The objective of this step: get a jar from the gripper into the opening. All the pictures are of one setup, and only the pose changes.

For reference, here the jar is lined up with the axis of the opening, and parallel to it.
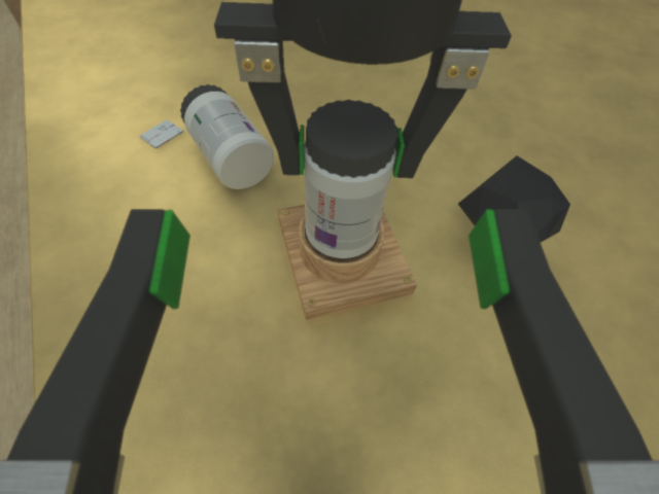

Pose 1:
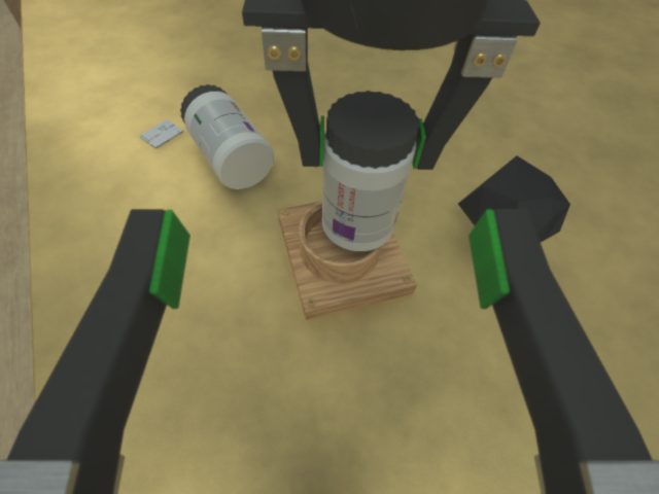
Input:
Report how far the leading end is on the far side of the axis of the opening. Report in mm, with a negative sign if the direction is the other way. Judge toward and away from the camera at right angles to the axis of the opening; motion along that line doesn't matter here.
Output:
5

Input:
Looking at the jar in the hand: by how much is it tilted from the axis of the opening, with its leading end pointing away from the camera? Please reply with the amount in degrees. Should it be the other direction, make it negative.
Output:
0.0

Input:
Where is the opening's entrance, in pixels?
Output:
[341, 229]

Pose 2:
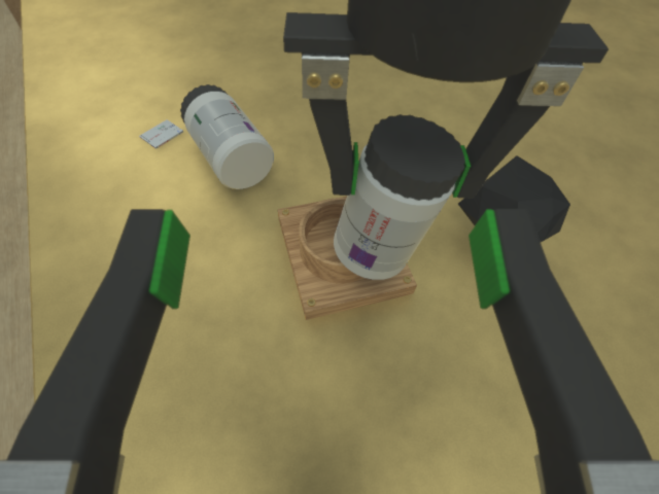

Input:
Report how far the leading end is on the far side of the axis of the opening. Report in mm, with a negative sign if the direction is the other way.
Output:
-16

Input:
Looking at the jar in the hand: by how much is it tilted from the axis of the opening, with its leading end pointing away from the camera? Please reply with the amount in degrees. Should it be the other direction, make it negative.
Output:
-1.7

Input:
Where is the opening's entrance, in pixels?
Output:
[341, 229]

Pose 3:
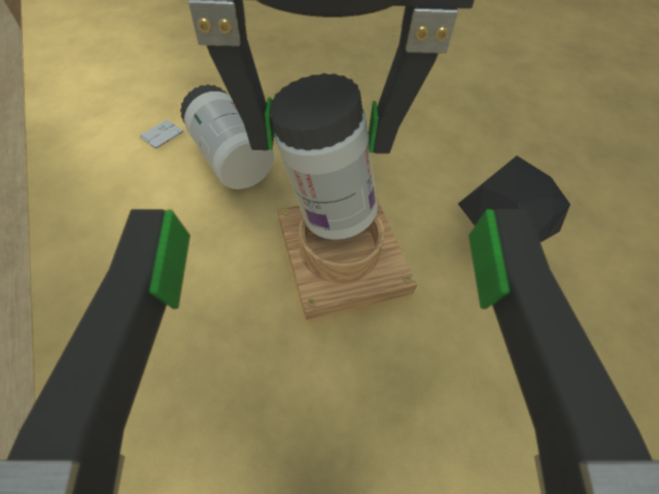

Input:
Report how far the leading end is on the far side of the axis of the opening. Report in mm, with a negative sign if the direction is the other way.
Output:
6

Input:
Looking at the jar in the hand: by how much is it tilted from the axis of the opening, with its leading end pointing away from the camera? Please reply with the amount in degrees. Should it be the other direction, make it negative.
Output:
0.0

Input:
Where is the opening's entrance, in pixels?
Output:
[341, 229]

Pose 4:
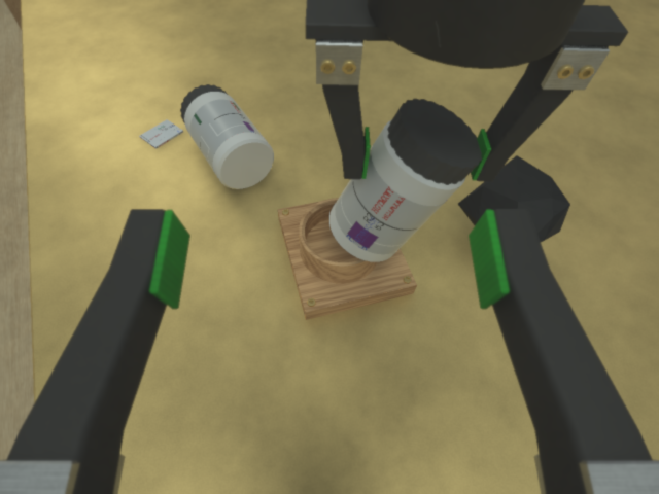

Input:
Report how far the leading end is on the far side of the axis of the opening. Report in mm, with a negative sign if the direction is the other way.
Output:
-8

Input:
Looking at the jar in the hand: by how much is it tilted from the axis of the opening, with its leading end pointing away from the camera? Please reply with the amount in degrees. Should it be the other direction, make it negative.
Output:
-3.2

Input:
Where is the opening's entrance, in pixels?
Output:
[341, 229]

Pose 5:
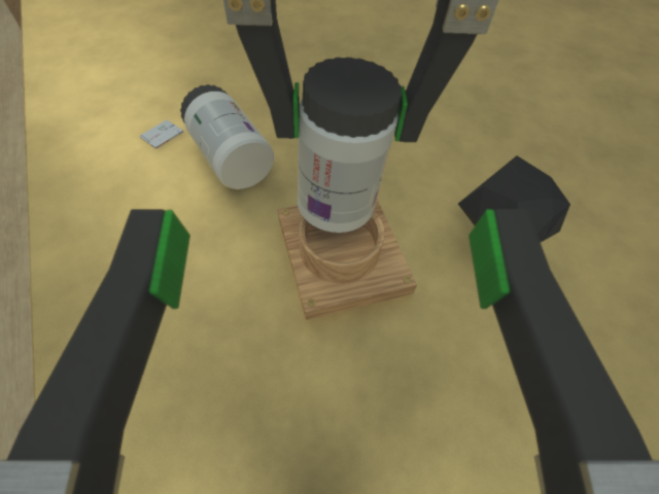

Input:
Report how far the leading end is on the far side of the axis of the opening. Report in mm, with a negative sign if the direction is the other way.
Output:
4

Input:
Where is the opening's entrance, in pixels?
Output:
[341, 229]
